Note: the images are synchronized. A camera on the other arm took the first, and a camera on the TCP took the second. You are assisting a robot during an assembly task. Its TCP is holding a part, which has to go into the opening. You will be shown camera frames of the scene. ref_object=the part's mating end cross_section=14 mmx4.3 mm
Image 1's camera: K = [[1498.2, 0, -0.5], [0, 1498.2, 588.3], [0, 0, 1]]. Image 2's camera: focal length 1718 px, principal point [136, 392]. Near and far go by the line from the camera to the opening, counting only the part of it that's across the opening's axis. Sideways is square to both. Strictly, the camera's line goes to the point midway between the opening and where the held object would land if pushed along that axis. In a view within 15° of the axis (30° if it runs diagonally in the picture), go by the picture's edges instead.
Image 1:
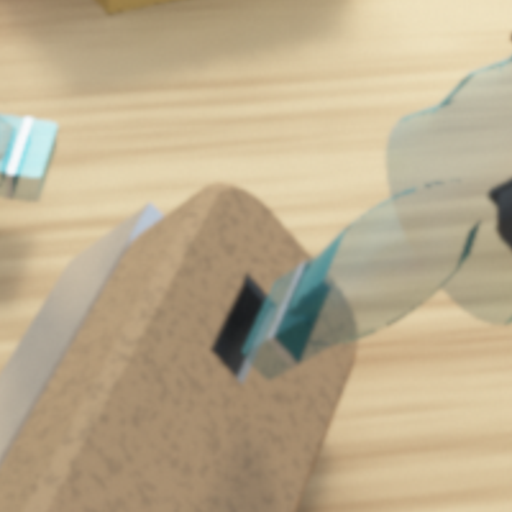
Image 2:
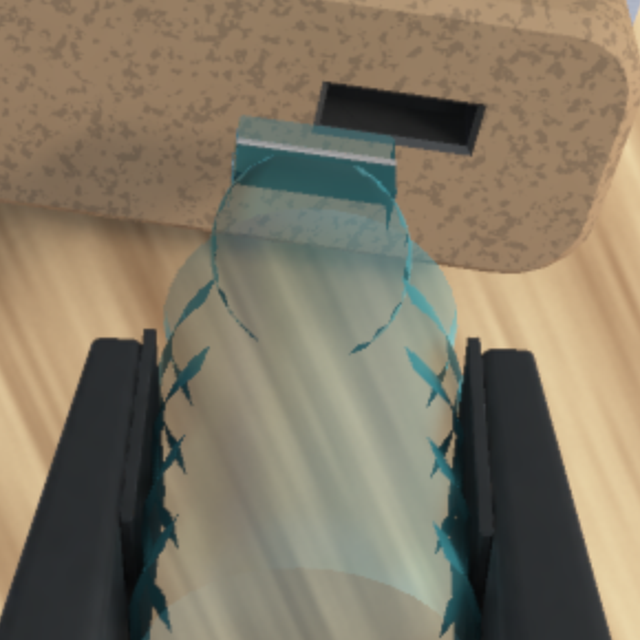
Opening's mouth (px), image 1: [245, 327]
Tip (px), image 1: [270, 330]
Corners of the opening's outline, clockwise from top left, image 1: [249, 279], [273, 305], [240, 377], [214, 350]
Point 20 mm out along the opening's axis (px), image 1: [377, 247]
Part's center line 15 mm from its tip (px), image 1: [377, 268]
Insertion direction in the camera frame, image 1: [-0.60, 0.31, 0.73]
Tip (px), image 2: [312, 144]
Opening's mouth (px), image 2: [398, 119]
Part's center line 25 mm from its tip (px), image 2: [309, 321]
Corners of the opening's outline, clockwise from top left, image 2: [328, 87], [478, 109], [466, 149], [319, 128]
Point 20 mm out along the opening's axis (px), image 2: [404, 247]
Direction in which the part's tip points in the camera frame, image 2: [0.09, -0.67, 0.74]
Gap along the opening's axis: 0.0084 m
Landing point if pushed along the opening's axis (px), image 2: [313, 94]
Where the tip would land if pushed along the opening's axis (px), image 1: [217, 362]

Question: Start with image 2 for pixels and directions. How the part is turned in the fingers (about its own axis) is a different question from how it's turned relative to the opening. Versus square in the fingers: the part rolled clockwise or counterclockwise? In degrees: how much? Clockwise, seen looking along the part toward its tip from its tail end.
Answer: 8.8 degrees clockwise

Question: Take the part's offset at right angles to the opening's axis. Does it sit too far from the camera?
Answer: No.

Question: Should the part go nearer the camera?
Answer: No

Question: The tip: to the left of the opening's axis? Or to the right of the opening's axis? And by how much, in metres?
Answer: 0.0078 m left

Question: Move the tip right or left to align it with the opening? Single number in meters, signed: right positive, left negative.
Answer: 0.0078

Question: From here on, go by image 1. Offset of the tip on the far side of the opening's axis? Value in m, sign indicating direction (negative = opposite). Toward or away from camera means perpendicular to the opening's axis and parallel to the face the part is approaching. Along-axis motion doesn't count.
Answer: -0.0082

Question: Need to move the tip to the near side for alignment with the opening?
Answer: No

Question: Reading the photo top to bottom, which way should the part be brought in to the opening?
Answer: Toward the top

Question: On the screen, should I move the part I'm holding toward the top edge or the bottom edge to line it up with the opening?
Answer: top
